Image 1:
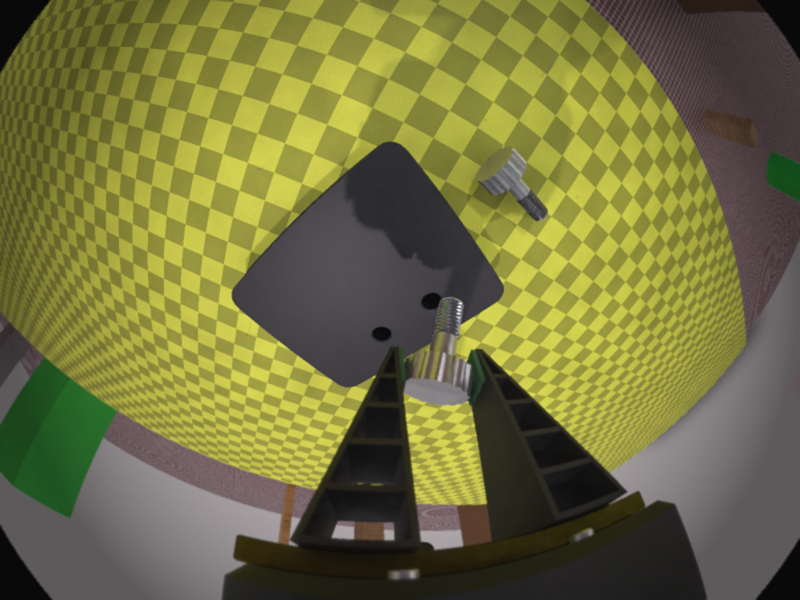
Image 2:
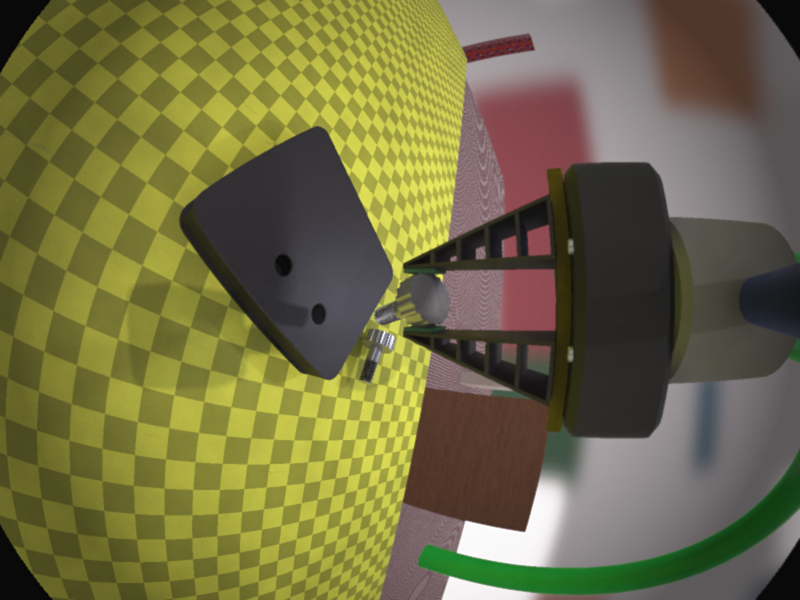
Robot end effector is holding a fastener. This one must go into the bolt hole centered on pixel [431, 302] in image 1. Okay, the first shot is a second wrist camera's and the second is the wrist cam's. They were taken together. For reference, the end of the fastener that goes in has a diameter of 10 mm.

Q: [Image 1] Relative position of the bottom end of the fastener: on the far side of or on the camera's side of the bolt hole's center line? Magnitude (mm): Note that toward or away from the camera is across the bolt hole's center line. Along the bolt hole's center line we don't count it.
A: 16 mm to the camera's side
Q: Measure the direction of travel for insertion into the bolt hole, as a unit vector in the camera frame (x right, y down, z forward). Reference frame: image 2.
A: [-0.87, 0.00, 0.50]
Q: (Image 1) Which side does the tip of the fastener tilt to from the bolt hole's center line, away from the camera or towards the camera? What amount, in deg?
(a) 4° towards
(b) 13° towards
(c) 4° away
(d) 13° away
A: b
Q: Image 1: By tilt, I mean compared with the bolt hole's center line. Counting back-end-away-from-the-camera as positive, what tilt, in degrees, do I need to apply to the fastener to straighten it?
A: -13 degrees
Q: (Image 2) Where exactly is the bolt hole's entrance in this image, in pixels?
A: (319, 314)
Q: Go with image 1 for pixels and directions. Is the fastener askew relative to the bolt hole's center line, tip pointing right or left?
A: Right
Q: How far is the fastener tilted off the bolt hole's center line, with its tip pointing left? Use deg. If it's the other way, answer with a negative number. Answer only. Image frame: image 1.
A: -22
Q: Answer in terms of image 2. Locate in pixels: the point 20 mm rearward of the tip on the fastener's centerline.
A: (405, 307)
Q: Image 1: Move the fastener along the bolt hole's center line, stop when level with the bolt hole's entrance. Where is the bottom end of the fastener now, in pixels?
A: (440, 271)
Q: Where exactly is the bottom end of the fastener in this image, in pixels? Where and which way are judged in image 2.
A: (381, 316)
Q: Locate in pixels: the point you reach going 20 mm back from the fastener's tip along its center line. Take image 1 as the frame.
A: (443, 347)
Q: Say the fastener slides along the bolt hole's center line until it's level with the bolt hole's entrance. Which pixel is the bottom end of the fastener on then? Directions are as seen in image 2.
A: (342, 314)
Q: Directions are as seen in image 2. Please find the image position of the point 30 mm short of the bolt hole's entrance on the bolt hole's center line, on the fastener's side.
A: (363, 316)
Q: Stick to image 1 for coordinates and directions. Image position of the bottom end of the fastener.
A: (451, 304)
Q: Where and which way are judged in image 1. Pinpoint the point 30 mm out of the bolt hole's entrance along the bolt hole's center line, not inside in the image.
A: (441, 341)
